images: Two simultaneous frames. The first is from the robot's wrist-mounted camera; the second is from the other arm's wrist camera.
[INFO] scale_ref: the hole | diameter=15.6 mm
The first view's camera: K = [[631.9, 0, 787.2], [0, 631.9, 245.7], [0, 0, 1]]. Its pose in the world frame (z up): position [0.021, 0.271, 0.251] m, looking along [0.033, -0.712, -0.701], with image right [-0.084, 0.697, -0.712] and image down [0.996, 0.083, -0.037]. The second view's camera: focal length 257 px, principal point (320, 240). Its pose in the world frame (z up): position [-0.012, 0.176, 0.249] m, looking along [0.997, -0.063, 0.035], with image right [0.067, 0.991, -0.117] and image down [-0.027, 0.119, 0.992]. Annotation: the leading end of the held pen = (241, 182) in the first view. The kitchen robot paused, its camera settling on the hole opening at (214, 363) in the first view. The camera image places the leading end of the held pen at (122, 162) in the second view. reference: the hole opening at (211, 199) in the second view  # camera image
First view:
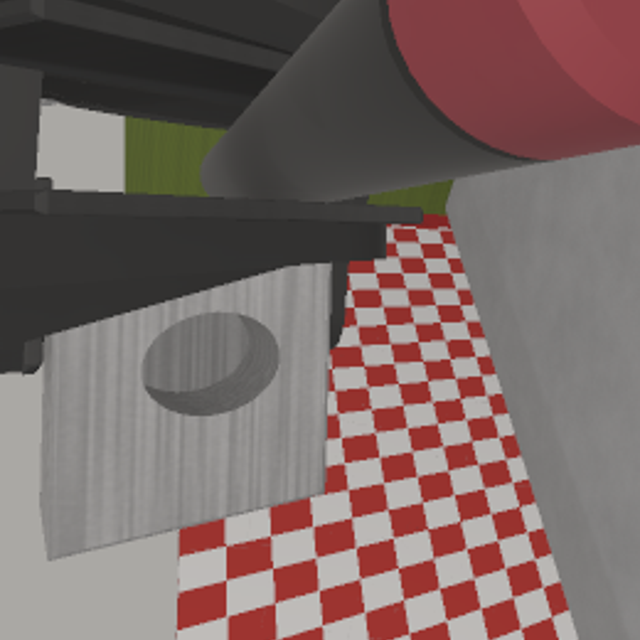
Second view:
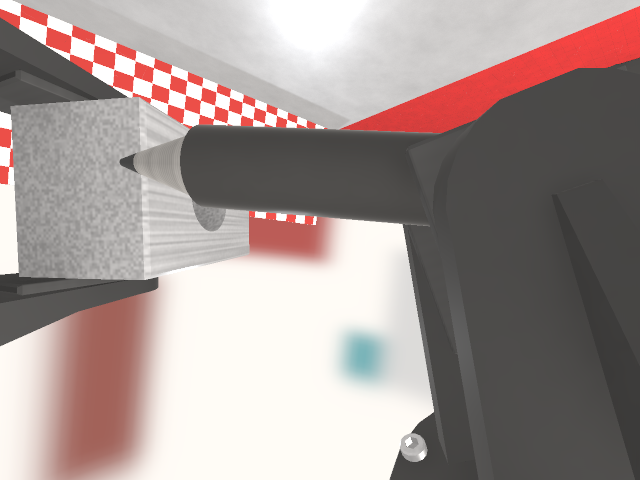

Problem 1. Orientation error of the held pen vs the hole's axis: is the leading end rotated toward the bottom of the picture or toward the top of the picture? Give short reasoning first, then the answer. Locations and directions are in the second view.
Leading end at (122, 162)
30 mm back along its center line: (337, 175)
If it were straight, that would be at (338, 154)
The difference has a component of 22.1 px toward the bottom of the picture
At about 8.37 px/mm, that's 22.1 / 8.37 = 2.6 mm
Its rear end leans asin(2.6 / 30) = 5° that way, so its leading end points toward the top of the picture
So: Up
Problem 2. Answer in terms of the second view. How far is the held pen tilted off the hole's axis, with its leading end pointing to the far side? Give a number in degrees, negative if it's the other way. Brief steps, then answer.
If it were straight, the held pen would be seen about 47° from end-on
It's seen about 45° from end-on
Its rear end leans 47 - 45 = 2° to the near side, so its leading end points to the far side
So: 2
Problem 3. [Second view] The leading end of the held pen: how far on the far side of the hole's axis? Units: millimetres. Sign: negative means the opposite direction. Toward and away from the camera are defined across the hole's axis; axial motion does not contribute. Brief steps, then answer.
The second view: leading end at (122, 162), hole at (211, 199)
The first view: leading end at (241, 182), hole at (214, 363)
Let g be the gap along the axis, d the offset away from the second view's camera, and s the offset downward in the second view
s ≈ -6.9 mm
In the second view it looks -10.9 mm out along the axis: 0.87 g + 0.49 d + 0.03 s = -10.9
In the first view it looks -17.3 mm out along the axis: 0.23 g + 0.81 d - 0.54 s = -17.3
Solving: g = 2.8 mm, d = -26.7 mm
So: -26.7
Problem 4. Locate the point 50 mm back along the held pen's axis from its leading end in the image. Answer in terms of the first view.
(303, 149)
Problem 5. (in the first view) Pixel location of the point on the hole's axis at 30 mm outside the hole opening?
(268, 400)
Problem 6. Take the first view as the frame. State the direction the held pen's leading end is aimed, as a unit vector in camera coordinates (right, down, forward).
[-0.72, -0.01, 0.69]
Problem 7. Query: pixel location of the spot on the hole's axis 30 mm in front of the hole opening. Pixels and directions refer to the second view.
(332, 197)
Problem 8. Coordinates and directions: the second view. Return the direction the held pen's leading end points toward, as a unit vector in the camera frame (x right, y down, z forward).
[-0.99, -0.10, 0.14]
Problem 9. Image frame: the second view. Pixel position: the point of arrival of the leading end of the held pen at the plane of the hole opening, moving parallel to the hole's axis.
(105, 163)
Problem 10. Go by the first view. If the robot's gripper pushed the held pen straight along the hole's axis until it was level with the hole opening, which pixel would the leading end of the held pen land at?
(237, 182)
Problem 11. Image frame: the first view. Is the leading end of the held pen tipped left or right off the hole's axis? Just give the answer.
Right
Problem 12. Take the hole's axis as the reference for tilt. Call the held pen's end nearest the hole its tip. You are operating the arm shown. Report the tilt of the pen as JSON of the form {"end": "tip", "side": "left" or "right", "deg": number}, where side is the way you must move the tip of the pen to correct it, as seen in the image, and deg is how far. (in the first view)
{"end": "tip", "side": "left", "deg": 5}
